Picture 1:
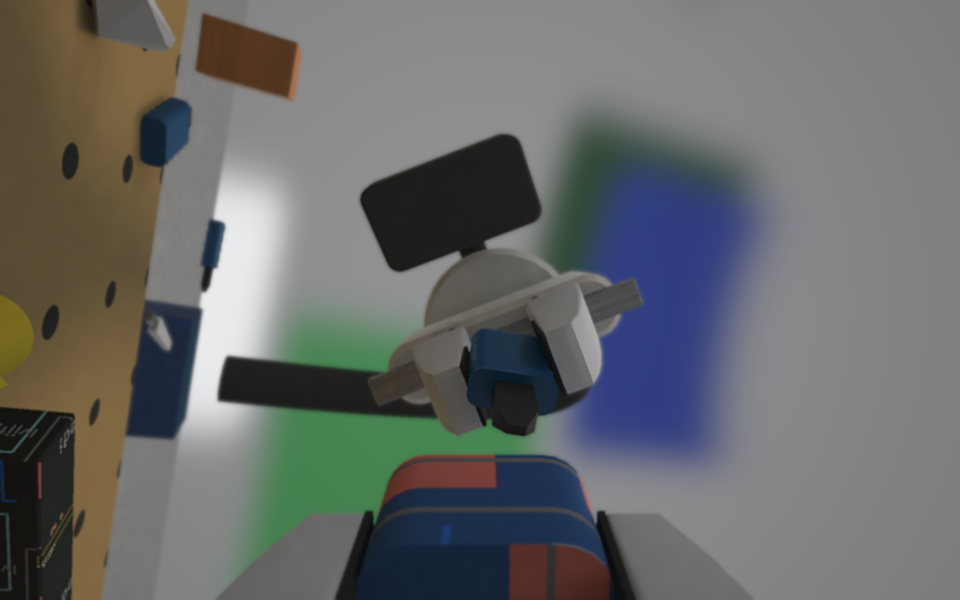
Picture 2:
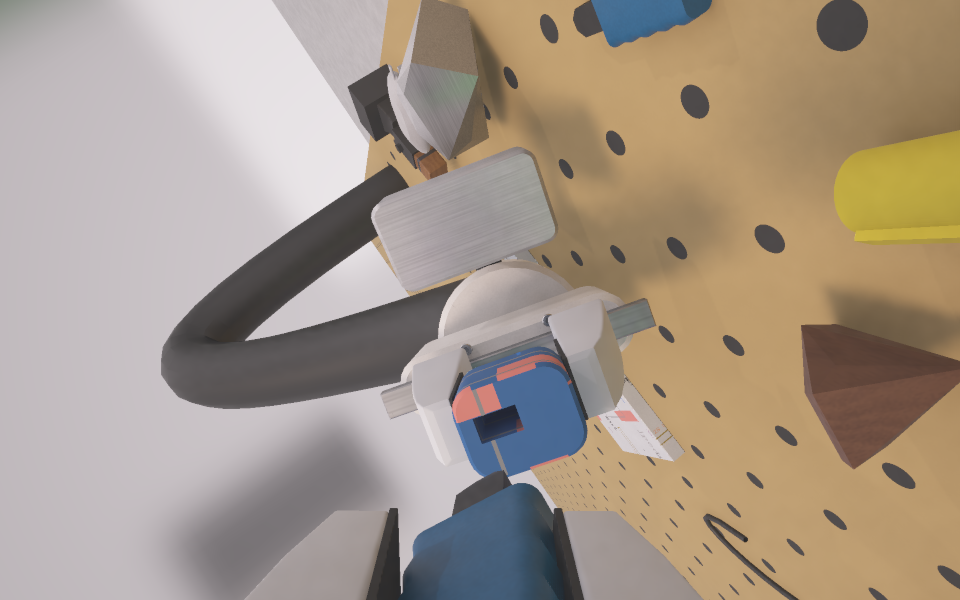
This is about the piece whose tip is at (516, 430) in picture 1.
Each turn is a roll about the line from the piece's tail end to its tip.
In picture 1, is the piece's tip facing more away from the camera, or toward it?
Toward
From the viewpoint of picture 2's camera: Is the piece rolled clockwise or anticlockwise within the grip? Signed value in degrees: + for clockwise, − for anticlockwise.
-29.9
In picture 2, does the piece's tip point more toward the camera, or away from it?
Away
